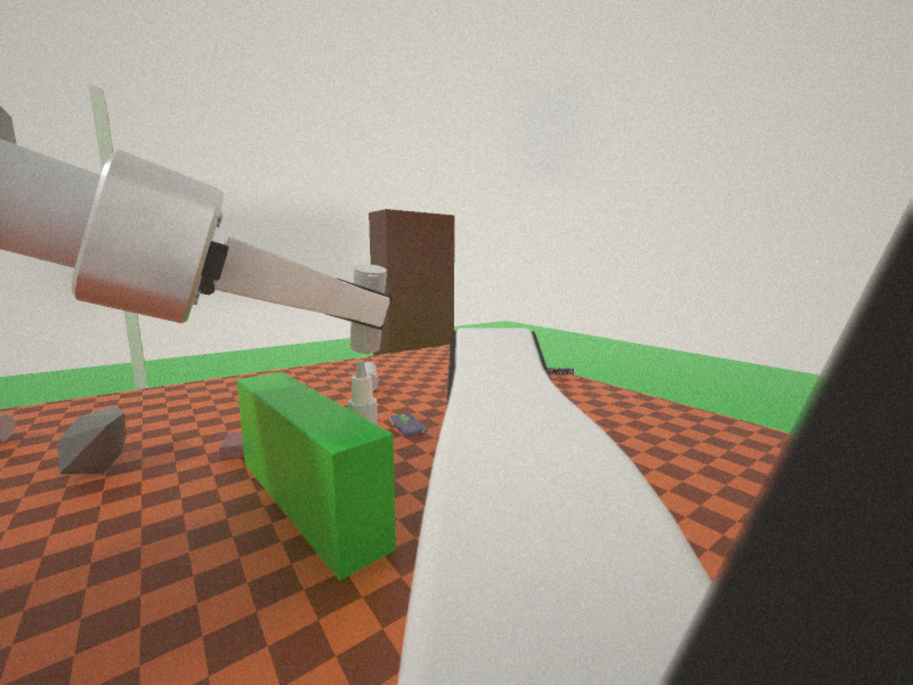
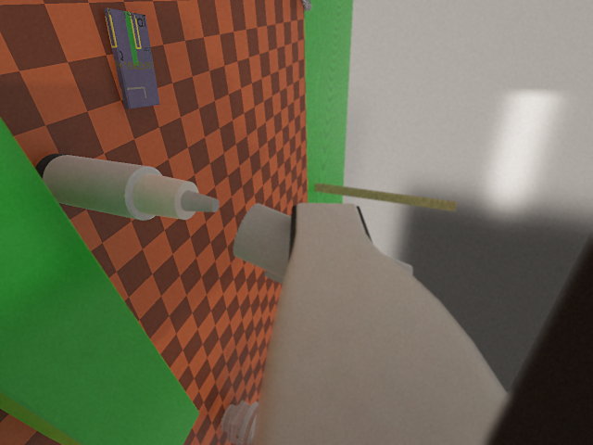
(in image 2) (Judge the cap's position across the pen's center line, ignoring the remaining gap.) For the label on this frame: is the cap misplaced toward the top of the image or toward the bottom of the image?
Bottom
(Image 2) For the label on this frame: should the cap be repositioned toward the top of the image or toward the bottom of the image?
Top
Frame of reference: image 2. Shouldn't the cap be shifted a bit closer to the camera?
Yes
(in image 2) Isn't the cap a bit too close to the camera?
No
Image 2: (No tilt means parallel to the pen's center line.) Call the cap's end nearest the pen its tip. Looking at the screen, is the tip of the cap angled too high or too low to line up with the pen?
Too high
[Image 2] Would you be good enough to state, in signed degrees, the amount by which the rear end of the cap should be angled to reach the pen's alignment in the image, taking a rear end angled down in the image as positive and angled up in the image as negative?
-12°
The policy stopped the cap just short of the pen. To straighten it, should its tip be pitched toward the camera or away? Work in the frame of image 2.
Its tip should be pitched away from the camera.
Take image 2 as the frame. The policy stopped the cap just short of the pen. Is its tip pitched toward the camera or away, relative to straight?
Its tip is pitched toward the camera.
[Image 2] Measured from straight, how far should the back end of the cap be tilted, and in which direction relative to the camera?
9°, toward the camera
